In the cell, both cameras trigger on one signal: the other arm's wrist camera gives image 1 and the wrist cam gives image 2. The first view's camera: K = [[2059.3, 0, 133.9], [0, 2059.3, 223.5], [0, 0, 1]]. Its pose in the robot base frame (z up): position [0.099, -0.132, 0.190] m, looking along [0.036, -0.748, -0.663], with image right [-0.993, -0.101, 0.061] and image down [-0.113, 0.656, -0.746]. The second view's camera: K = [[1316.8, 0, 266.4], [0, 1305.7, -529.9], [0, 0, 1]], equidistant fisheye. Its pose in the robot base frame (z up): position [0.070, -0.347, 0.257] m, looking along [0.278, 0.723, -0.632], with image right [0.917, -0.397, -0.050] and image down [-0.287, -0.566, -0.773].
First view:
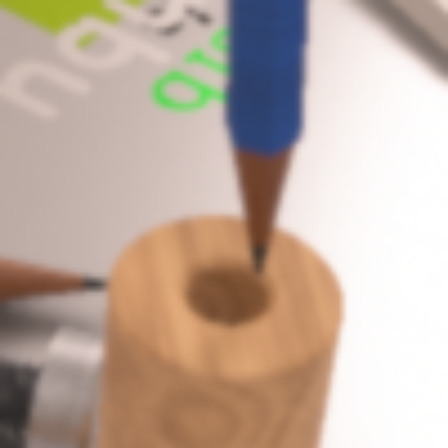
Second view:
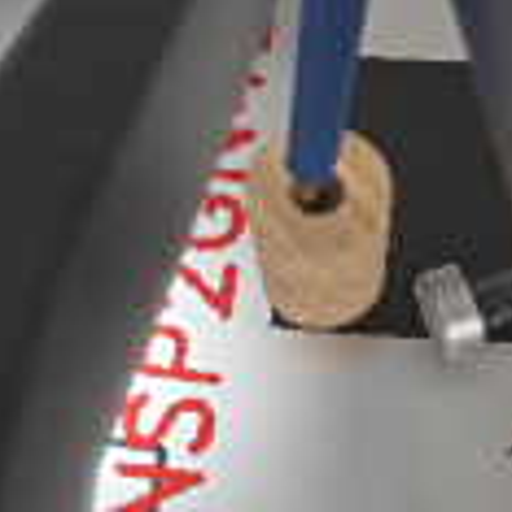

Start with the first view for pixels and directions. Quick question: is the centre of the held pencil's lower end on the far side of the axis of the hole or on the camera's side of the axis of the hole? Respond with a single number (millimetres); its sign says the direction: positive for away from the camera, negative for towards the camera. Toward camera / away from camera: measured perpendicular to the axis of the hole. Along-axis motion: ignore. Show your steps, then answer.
The first view: leading end at (258, 272), hole at (227, 291)
The second view: leading end at (305, 203), hole at (317, 189)
Let g be the gap along the axis, d the offset away from the first view's camera, and s the offset to the right in the first view
s ≈ 2.8 mm
In the first view it looks 2.2 mm out along the axis: 0.73 g + 0.68 d - 0.01 s = 2.2
In the second view it looks -2.2 mm out along the axis: 0.33 g - 0.89 d - 0.32 s = -2.2
Solving: g = 1.3 mm, d = 1.9 mm
Final answer: +1.9
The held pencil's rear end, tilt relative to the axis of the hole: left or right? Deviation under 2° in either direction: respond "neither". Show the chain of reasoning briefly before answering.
Leading end at (258, 272)
30 mm back along its center line: (267, 22)
If it were straight, that would be at (292, 27)
The difference has a component of 25.5 px left
At about 11.22 px/mm, that's 25.5 / 11.22 = 2.3 mm
Its rear end leans asin(2.3 / 30) = 4° that way, so its leading end points right
Final answer: left
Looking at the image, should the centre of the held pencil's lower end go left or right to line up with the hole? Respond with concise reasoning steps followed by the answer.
Leading end at (258, 272), hole at (227, 291)
Gap along the axis ≈ 1.2 mm
Pushed straight in, it lands at (257, 282)
Its miss has a component of 28.5 px right
Scale that way ≈ 10.12 px/mm
Offset = 28.5 / 10.12 = 2.8 mm
Final answer: left
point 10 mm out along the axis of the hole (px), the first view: (236, 215)
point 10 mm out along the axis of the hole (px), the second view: (315, 169)
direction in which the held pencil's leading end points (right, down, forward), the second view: [-0.03, 0.78, 0.62]
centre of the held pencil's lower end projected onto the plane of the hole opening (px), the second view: (305, 206)
